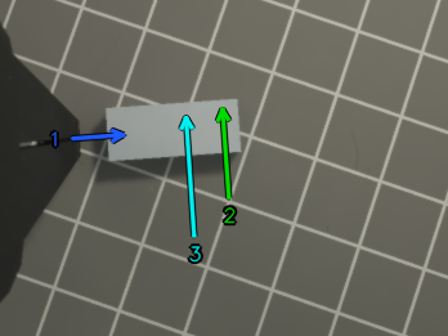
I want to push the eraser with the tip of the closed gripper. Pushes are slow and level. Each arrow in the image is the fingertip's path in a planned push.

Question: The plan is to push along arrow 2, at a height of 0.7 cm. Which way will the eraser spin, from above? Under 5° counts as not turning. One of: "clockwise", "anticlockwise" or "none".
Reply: anticlockwise
